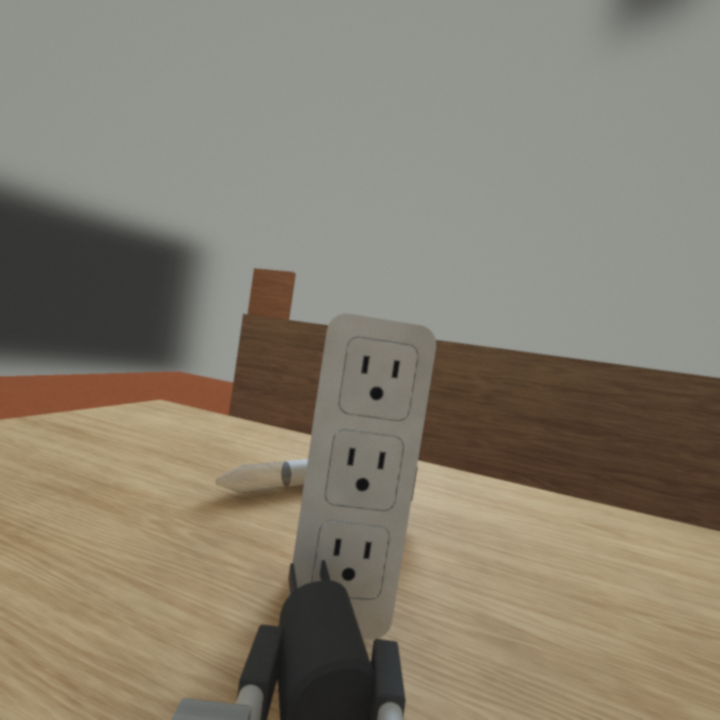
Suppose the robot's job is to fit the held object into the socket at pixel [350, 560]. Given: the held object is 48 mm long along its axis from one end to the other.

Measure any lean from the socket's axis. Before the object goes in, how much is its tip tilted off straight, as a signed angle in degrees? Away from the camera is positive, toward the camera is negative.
-5°

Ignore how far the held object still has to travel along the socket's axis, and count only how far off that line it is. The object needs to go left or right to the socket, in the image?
Right

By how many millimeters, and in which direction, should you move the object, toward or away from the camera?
5.9 mm toward the camera

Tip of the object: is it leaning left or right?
Left.

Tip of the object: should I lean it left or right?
Right.
